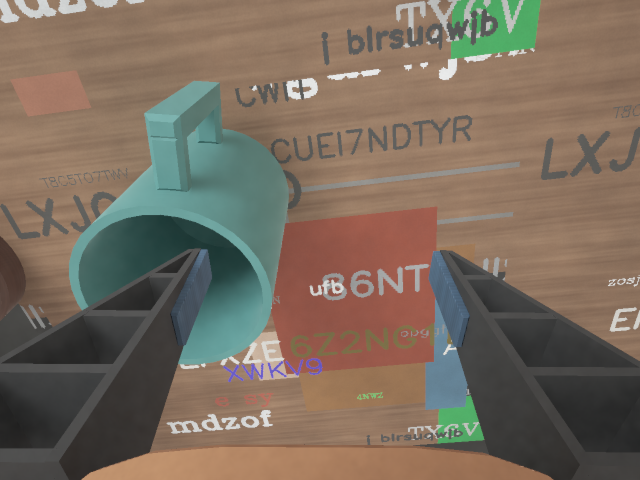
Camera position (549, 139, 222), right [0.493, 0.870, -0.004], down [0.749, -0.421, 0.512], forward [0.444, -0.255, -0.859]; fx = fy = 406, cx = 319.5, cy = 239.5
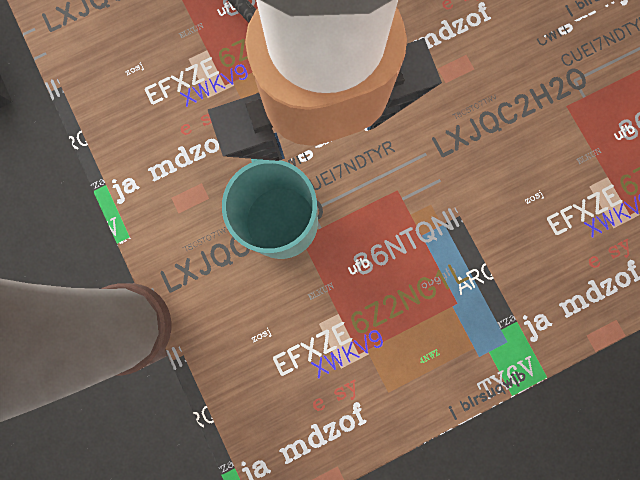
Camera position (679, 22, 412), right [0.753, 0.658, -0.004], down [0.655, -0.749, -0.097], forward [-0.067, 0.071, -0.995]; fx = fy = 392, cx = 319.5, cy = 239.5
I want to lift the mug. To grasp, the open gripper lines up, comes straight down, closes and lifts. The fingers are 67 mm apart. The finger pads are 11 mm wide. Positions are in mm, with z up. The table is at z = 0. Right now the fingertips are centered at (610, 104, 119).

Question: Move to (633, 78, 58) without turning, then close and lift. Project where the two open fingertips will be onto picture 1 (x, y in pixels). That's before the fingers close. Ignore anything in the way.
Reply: (226, 248) and (367, 249)

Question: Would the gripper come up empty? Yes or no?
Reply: No
